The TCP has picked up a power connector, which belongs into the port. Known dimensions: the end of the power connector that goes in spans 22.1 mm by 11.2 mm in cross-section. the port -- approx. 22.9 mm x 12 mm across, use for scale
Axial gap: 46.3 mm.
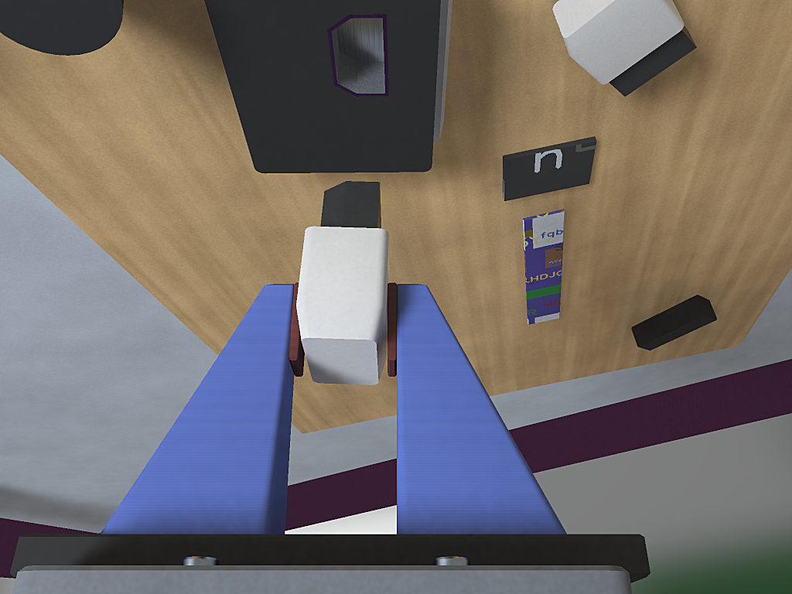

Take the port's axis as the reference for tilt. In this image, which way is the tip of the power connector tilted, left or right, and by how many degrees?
Right, 2.1 degrees

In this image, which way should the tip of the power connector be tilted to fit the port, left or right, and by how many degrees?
Left, 2.1 degrees

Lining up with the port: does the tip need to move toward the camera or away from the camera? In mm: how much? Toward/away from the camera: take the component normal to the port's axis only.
away, 0.2 mm

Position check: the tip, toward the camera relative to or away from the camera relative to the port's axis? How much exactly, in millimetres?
toward, 0.2 mm
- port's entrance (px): (359, 58)
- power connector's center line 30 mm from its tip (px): (343, 344)
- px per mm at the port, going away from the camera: 3.3
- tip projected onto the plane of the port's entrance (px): (359, 57)
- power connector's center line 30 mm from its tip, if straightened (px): (349, 344)
